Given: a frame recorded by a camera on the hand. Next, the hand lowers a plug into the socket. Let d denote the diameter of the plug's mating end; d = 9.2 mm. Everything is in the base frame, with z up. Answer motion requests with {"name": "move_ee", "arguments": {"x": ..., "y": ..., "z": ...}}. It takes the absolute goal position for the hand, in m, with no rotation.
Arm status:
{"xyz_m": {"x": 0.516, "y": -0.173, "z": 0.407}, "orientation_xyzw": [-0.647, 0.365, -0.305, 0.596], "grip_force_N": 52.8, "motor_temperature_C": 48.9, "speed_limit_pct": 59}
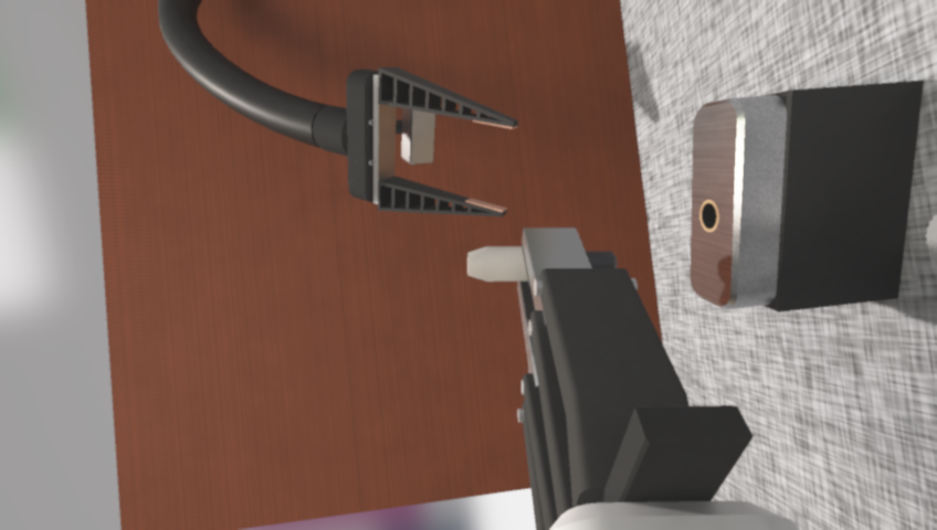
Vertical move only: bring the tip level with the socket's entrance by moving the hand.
{"name": "move_ee", "arguments": {"x": 0.516, "y": -0.173, "z": 0.372}}
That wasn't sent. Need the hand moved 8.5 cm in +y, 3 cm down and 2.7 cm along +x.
{"name": "move_ee", "arguments": {"x": 0.543, "y": -0.088, "z": 0.377}}
